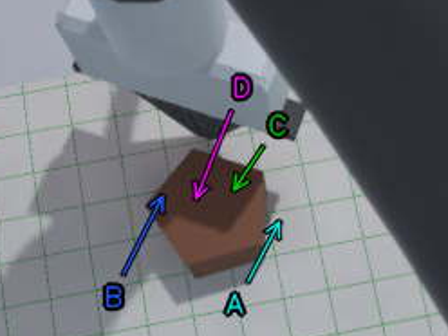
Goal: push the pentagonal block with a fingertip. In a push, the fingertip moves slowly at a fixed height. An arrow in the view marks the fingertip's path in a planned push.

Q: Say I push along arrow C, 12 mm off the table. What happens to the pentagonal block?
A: It slides along with almost no turn.
